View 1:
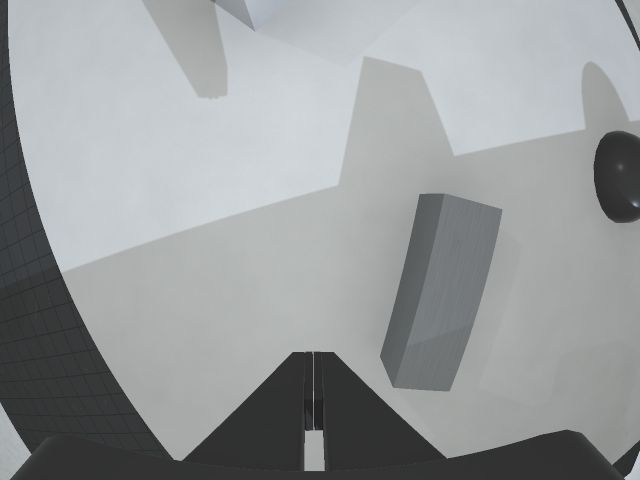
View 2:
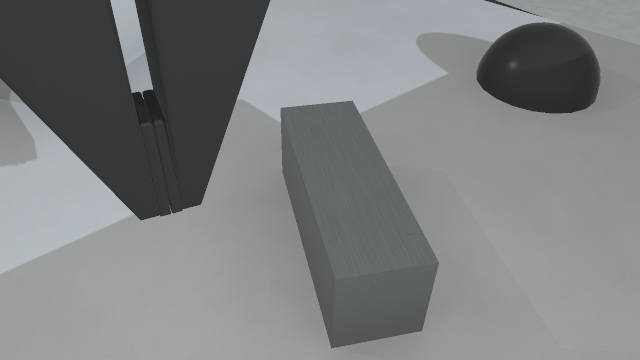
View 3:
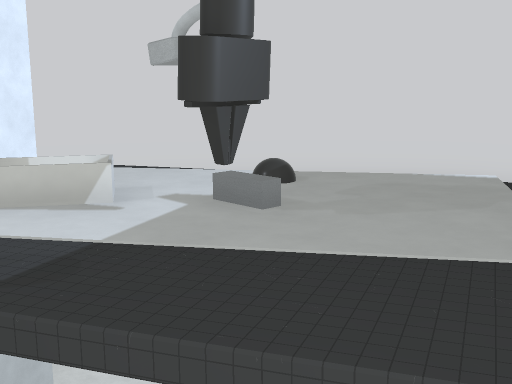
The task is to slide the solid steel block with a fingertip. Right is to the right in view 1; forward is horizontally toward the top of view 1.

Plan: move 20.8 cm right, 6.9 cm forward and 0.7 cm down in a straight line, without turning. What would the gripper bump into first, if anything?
Nothing
